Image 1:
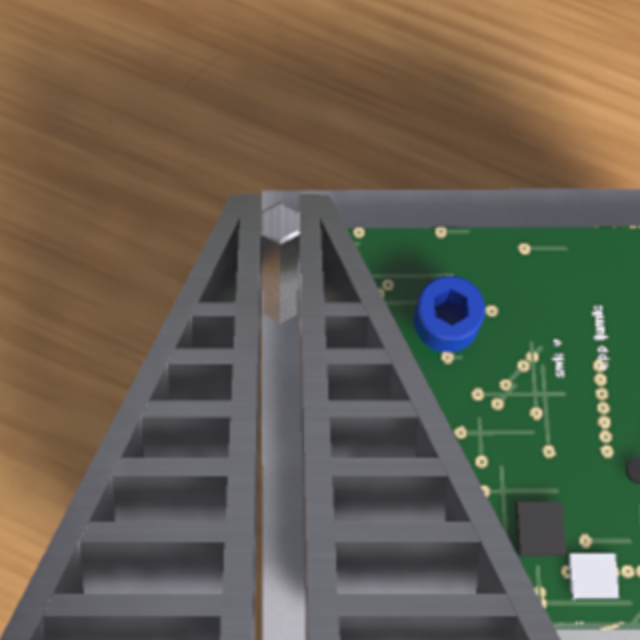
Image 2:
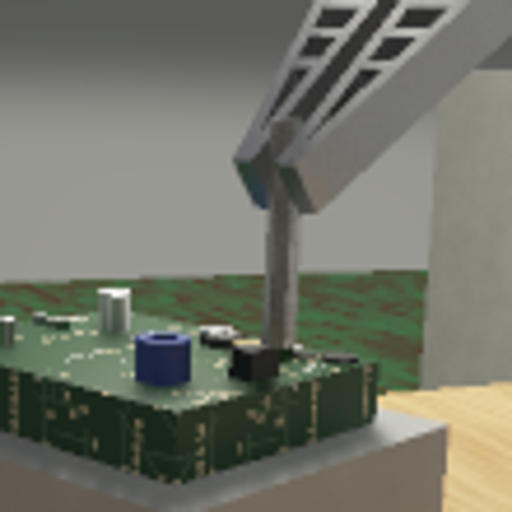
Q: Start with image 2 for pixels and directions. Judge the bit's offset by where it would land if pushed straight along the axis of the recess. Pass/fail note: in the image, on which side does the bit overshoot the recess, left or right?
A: Right

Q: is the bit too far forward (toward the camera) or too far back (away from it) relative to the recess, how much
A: too far forward, 17.5 mm

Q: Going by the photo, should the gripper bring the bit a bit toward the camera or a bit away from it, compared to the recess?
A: A bit away from the camera, 17.5 mm.

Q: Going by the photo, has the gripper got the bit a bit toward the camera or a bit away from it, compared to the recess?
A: A bit toward the camera, 17.5 mm.
